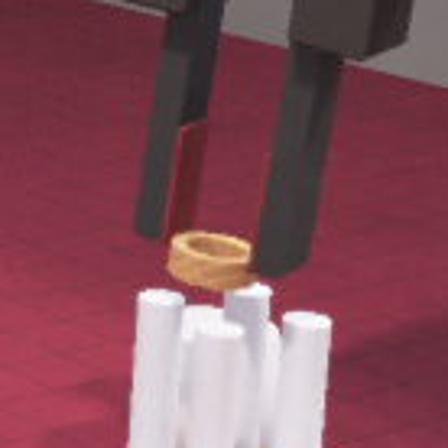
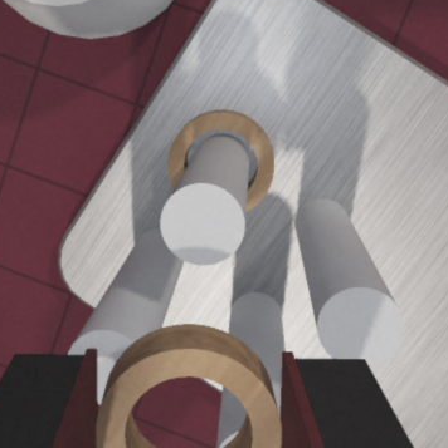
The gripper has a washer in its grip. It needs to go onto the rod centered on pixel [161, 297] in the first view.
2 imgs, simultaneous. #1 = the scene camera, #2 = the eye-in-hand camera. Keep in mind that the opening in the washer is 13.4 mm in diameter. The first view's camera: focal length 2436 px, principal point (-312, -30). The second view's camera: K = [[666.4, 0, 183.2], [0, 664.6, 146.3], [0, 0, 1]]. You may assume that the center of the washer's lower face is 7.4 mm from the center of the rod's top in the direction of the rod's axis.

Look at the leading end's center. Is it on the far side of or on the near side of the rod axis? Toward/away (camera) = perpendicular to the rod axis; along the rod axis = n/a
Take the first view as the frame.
Near side

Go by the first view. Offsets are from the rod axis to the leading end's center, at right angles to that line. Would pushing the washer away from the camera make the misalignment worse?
No

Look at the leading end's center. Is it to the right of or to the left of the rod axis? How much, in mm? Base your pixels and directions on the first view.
10.5 mm right

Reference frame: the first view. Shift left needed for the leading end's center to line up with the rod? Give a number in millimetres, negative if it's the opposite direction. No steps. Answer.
10.5

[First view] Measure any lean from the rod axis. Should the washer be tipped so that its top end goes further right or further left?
left

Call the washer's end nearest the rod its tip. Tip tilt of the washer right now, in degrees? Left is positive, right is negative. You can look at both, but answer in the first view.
+5°

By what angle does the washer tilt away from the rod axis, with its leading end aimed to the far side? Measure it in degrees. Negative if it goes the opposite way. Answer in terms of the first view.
2

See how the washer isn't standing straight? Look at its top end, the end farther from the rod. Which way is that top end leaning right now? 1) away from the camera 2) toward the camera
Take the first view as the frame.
2
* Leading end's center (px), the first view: (211, 275)
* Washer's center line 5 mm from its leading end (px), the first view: (215, 254)
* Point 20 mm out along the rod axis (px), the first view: (167, 211)
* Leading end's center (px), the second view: (189, 403)
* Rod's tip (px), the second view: (105, 368)
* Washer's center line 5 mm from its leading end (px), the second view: (188, 428)
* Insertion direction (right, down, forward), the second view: [0.11, -0.15, 0.98]
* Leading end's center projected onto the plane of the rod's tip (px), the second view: (194, 372)
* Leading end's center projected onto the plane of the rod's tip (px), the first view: (209, 307)

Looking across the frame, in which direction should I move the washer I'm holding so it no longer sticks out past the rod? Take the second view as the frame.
To the left.

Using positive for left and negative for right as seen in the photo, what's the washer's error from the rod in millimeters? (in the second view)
-10.8 mm

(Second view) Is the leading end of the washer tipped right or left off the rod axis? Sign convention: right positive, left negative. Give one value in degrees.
-5

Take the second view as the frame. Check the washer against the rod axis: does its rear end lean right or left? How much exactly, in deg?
5 degrees right
